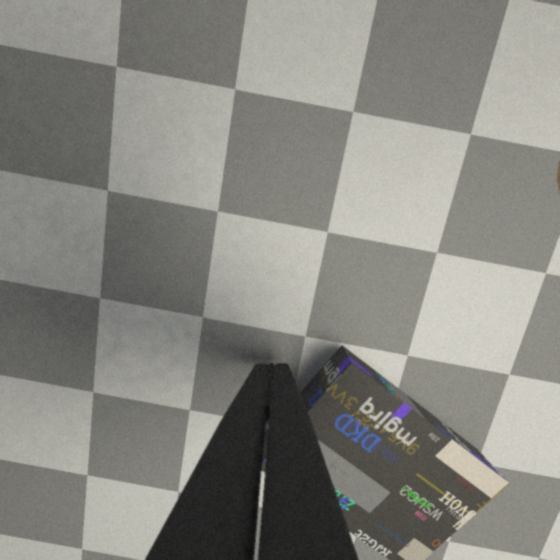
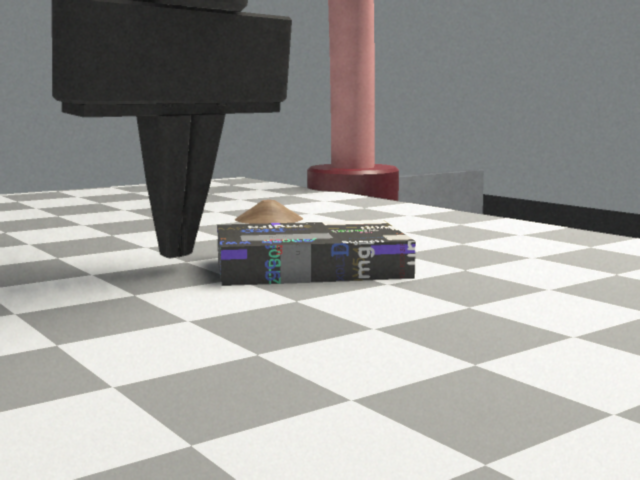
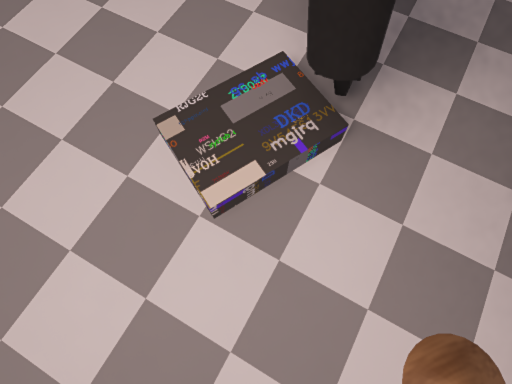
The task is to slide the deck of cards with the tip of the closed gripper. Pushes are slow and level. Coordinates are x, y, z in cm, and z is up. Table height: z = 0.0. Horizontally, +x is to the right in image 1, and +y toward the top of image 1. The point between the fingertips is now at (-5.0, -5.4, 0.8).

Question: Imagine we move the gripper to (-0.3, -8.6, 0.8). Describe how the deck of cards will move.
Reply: It slides, and turns clockwise by about 15° (seen from above).
